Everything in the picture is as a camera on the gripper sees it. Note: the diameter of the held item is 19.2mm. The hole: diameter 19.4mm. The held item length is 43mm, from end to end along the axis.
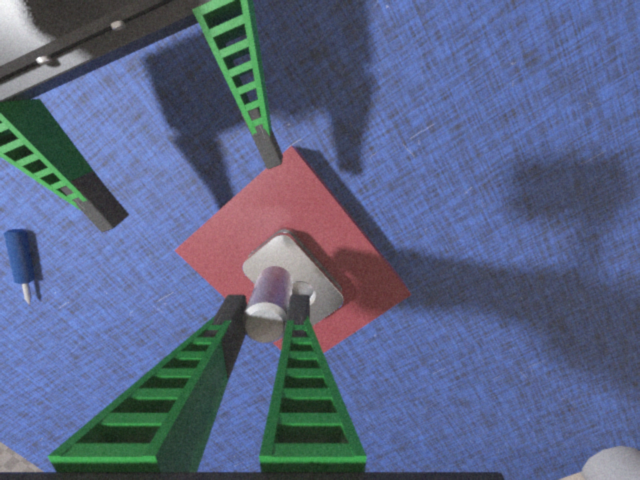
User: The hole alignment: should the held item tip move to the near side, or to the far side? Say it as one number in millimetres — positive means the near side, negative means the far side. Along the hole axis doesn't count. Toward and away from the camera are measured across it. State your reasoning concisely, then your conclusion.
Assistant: Tip at (275, 280), hole at (299, 294)
Gap along the axis ≈ 40.3 mm
Pushed straight in, it lands at (284, 253)
Its miss has a component of 37.1 px to the near side
Scale that way ≈ 1.26 px/mm
Offset = 37.1 / 1.26 = 29.4 mm
Answer: -29.4
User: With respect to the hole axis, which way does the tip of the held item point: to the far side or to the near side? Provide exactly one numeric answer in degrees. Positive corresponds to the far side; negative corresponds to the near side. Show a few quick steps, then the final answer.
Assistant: If it were straight, the held item would be seen about 29° from end-on
It's seen about 26° from end-on
Its back end leans 29 - 26 = 3° to the near side, so its tip points to the far side
Answer: +3
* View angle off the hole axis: 31°
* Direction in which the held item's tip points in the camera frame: [-0.06, -0.28, 0.96]
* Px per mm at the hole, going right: 1.4
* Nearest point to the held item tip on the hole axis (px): (294, 330)
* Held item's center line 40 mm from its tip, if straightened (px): (260, 325)
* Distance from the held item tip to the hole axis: 34.0 mm
